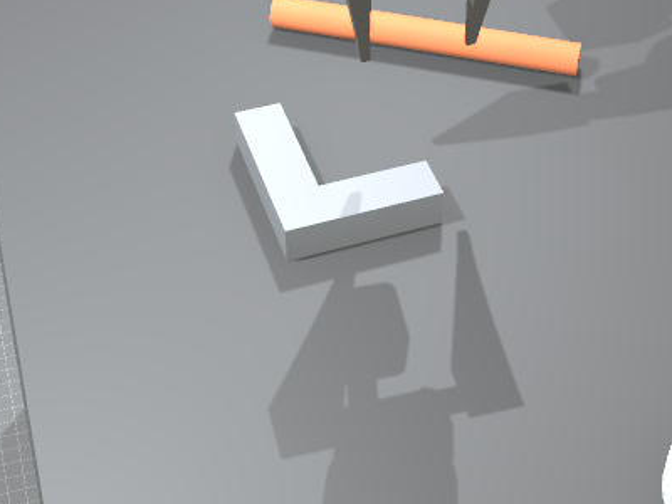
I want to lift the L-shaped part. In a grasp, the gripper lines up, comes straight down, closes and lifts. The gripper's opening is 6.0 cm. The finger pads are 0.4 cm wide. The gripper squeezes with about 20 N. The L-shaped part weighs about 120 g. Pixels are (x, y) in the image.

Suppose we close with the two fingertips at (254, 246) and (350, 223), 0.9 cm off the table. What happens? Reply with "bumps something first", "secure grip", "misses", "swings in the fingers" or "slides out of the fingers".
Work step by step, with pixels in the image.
Way in: a finger hits the L-shaped part at (351, 205).
Answer: bumps something first
